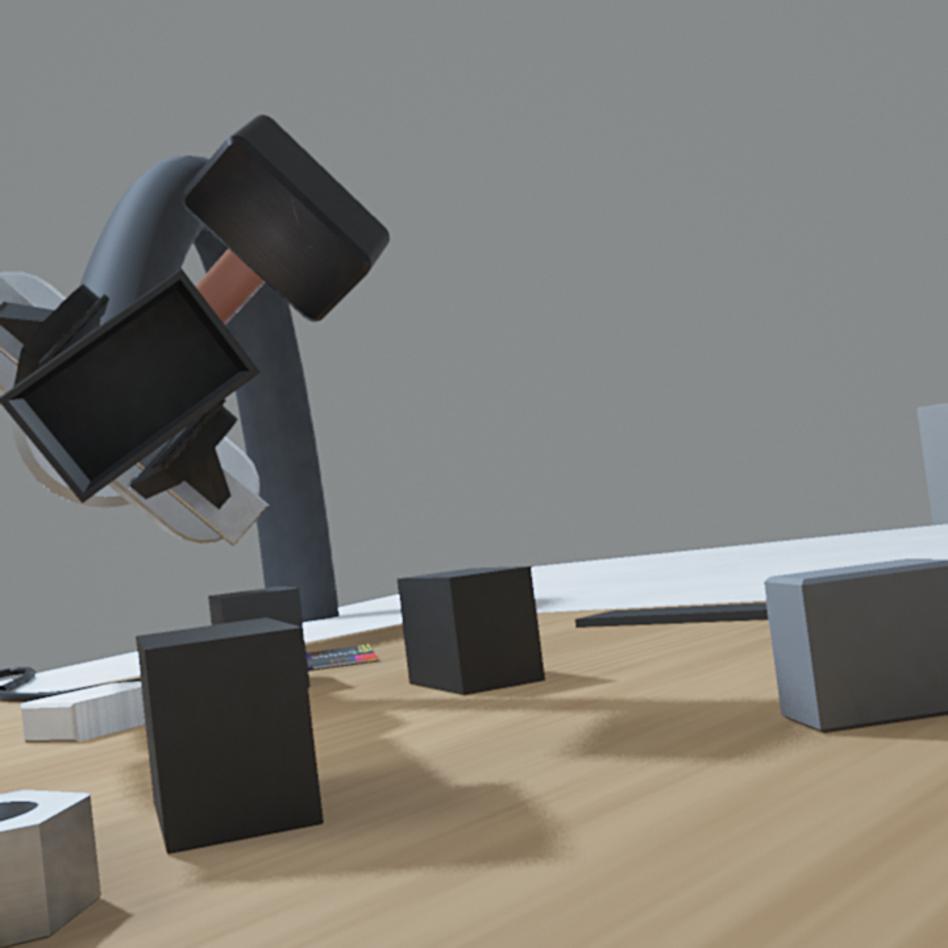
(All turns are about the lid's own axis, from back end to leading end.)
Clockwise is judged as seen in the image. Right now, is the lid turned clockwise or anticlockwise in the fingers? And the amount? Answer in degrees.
11° clockwise
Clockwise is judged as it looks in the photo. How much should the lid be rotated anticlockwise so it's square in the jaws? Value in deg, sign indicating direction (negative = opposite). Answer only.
11
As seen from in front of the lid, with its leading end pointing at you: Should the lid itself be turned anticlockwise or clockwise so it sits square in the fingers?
anticlockwise
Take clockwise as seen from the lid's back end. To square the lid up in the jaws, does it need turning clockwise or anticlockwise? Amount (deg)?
11° clockwise
